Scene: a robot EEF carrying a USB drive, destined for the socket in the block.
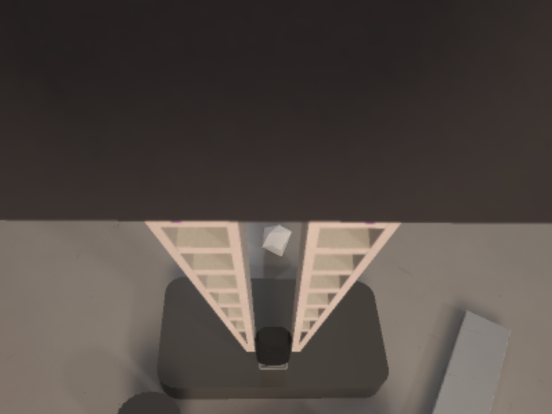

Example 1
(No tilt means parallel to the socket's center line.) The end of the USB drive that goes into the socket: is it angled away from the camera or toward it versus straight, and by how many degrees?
Away from the camera, 11°
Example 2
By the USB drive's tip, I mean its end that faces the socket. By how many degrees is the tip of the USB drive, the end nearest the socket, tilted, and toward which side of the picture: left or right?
3° to the right
